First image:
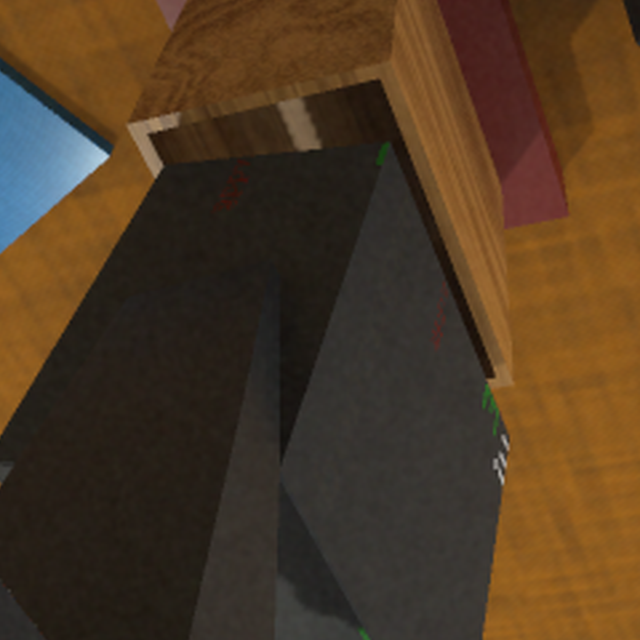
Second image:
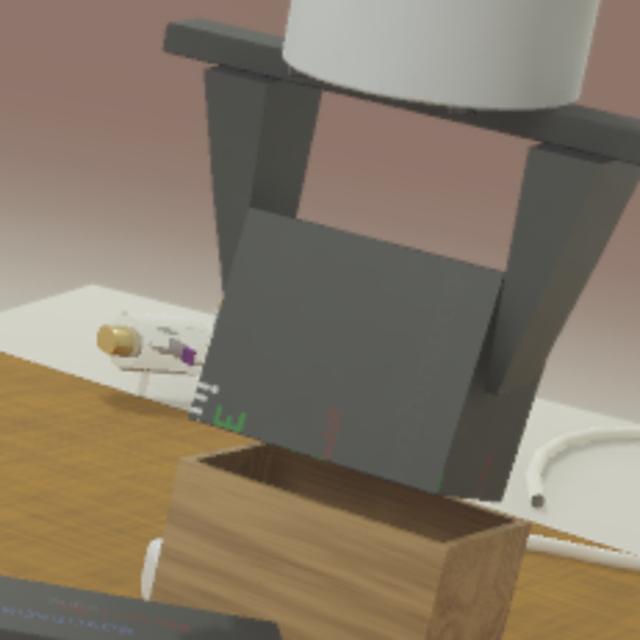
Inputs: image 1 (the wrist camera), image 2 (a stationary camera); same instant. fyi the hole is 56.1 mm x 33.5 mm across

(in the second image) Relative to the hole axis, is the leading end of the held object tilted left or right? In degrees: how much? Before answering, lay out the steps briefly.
Leading end at (343, 461)
30 mm back along its center line: (388, 314)
If it were straight, that would be at (378, 314)
The difference has a component of 9.9 px right
At about 5.16 px/mm, that's 9.9 / 5.16 = 1.9 mm
Its tail end leans asin(1.9 / 30) = 4° that way, so its leading end points left
Answer: Left, 4 deg
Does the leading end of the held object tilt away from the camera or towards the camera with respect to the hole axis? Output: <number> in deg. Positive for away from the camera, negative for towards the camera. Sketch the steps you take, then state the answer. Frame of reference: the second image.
If it were straight, the held object would be seen about 77° from end-on
It's seen about 87° from end-on
Its tail end leans 87 - 77 = 10° away from the camera, so its leading end points towards the camera
Answer: -10
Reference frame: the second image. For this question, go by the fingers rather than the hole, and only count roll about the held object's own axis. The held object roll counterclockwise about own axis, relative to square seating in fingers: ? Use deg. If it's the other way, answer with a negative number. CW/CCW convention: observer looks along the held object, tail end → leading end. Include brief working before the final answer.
Across its leading end, its midline runs from (225, 424) to (469, 499)
Square in the fingers, that would run from (225, 424) to (469, 499)
So it's rolled about 0°
Answer: 0
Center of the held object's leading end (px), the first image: (343, 304)
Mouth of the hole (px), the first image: (330, 262)
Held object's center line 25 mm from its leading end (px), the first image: (288, 473)
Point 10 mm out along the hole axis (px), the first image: (322, 316)
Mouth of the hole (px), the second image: (355, 490)
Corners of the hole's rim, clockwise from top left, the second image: (193, 459), (275, 441), (518, 520), (442, 543)
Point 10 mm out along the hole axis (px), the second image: (366, 442)
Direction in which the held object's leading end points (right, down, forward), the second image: [-0.25, 0.94, 0.21]
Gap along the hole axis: 5.3 mm
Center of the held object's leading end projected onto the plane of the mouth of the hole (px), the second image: (337, 486)
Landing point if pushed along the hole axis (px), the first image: (347, 276)
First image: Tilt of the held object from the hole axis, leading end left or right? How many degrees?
Right, 9 deg
